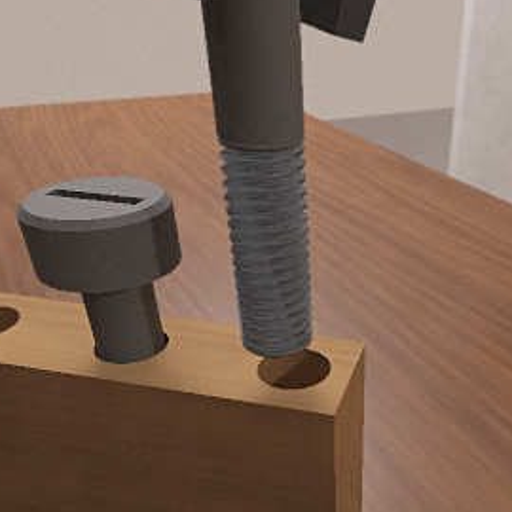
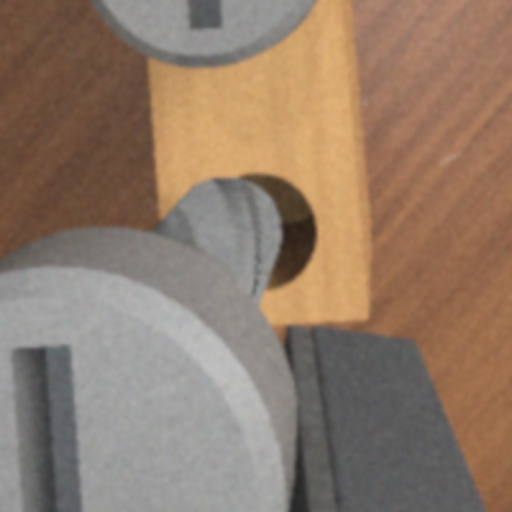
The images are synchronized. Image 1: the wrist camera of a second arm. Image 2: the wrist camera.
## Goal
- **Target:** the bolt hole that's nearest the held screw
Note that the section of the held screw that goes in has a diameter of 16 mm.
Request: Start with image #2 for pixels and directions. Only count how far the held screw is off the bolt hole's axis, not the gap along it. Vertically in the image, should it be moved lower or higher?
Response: Lower
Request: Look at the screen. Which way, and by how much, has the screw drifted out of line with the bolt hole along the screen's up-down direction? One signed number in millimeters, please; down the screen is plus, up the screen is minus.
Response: -2 mm
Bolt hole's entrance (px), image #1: (294, 367)
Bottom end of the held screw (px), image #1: (277, 340)
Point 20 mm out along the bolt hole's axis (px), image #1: (289, 291)
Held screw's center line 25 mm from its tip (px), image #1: (269, 232)
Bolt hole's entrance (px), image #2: (259, 231)
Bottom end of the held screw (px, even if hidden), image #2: (226, 231)
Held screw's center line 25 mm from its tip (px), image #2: (199, 275)
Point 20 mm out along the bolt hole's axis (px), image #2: (243, 263)
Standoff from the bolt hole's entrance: 9 mm
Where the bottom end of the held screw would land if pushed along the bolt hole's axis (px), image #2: (235, 218)
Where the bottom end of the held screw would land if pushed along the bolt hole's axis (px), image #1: (280, 374)
